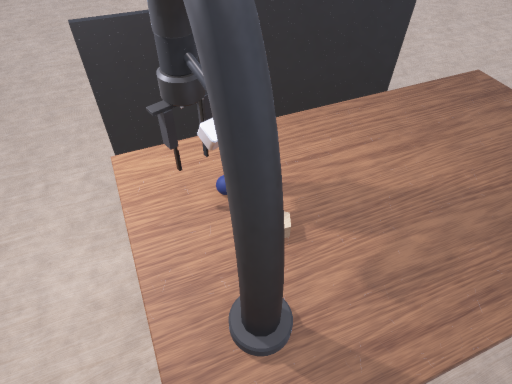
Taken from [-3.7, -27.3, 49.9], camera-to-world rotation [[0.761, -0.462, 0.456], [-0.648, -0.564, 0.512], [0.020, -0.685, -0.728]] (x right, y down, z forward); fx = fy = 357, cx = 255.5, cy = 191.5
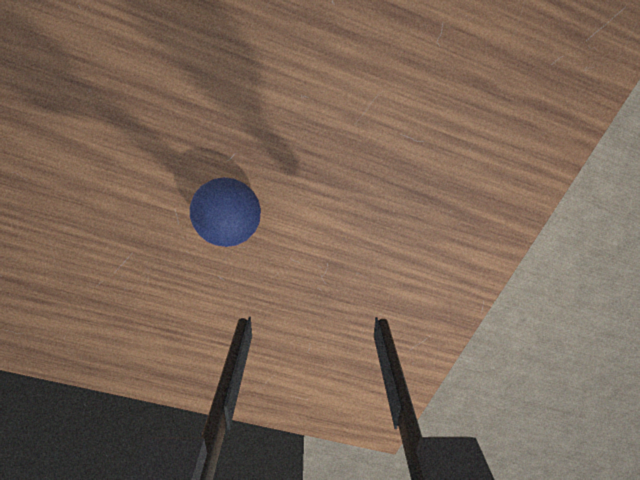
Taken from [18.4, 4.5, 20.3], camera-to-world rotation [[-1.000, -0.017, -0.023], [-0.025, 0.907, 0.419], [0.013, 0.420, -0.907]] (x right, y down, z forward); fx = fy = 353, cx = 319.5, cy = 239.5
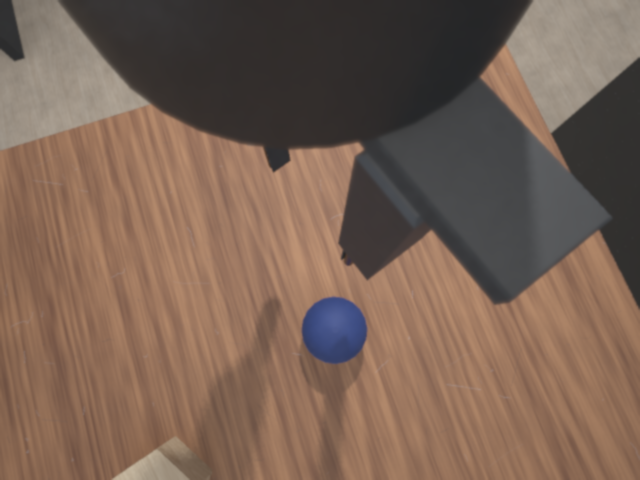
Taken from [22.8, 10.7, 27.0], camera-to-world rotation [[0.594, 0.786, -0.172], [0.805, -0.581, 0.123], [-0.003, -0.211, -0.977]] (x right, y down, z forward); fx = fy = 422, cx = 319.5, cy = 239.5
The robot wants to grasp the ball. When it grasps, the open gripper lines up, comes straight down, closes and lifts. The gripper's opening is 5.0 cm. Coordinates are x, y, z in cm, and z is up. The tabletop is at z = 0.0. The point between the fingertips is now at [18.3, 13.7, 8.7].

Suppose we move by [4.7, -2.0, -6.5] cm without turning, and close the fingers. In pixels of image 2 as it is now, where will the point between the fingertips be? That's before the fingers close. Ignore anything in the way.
[229, 220]

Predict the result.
It's held firmly, and lifts cleanly.
